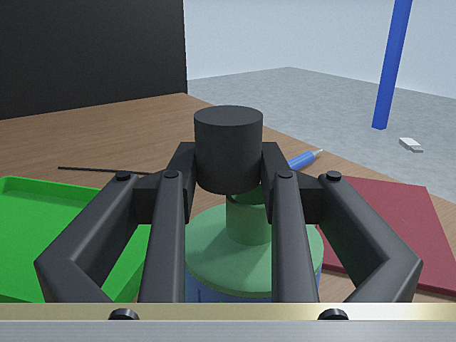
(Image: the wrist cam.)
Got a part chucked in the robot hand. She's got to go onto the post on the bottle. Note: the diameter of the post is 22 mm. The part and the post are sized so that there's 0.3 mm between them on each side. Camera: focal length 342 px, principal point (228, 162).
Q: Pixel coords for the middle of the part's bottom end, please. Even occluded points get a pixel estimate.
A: (228, 179)
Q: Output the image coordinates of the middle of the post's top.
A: (252, 193)
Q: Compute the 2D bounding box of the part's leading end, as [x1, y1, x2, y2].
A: [196, 165, 260, 195]
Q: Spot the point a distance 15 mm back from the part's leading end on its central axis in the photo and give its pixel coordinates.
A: (228, 144)
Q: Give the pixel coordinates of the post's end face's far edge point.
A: (252, 181)
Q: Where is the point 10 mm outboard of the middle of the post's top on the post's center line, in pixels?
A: (253, 171)
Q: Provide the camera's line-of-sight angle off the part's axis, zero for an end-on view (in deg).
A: 62.2
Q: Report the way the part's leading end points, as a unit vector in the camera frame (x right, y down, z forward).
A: [0.00, 0.91, 0.42]
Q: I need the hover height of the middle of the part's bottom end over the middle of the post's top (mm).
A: 6
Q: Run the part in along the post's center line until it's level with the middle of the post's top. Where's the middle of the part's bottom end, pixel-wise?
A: (228, 193)
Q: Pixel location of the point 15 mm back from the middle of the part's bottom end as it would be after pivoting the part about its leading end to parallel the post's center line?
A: (228, 144)
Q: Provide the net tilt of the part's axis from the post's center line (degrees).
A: 0.0
